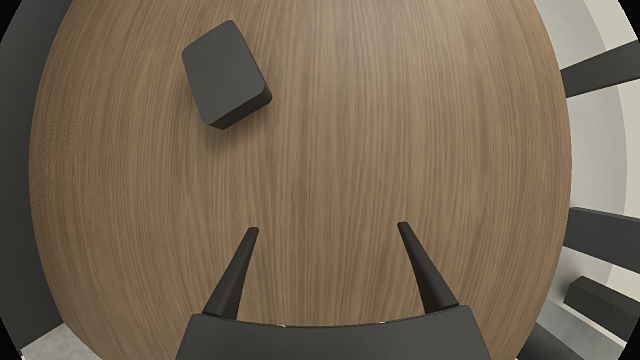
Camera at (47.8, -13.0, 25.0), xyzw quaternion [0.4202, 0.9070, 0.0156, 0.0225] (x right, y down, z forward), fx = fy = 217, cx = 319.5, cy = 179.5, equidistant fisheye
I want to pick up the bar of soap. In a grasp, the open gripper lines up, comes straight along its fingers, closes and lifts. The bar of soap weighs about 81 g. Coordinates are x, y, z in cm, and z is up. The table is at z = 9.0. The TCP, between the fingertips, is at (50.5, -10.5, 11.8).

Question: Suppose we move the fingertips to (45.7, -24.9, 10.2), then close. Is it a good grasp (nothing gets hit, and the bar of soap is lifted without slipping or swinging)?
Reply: Yes.
